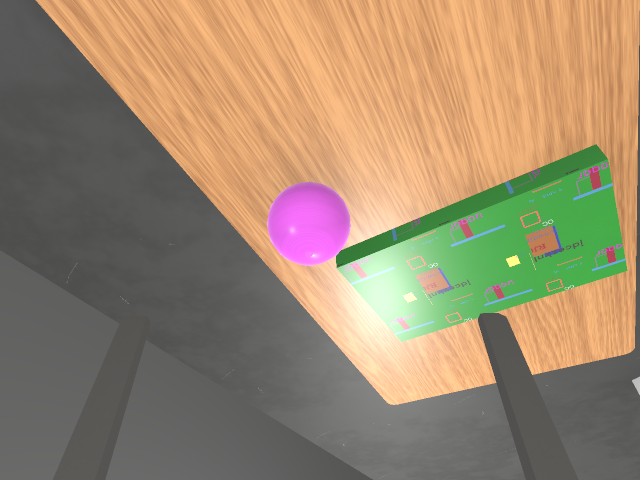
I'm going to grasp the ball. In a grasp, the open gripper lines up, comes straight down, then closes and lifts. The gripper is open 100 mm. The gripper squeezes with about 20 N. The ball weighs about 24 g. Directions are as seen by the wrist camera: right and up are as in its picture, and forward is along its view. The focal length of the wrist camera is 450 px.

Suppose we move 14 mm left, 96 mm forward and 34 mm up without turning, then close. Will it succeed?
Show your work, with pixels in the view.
Open fingertips: (192, 221) and (385, 220)
Their height above the table: 19 mm
Way in: clear.
The fingers overlap it by 24 mm from their tips.
Width at the pads: 42 mm
Once gripped, the pads press on it head-on.
Weight: about 24 g
Center of mass: (309, 223), 1 mm horizontally from the middle of where it's gripped
The pads can hold that.
Answer: Yes.

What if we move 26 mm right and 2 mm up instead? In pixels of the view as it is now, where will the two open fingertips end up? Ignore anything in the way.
(234, 312) and (563, 309)

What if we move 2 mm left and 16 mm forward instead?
(161, 310) and (456, 308)

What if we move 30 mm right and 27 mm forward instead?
(260, 306) and (535, 304)

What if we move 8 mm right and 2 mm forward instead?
(176, 318) and (501, 315)
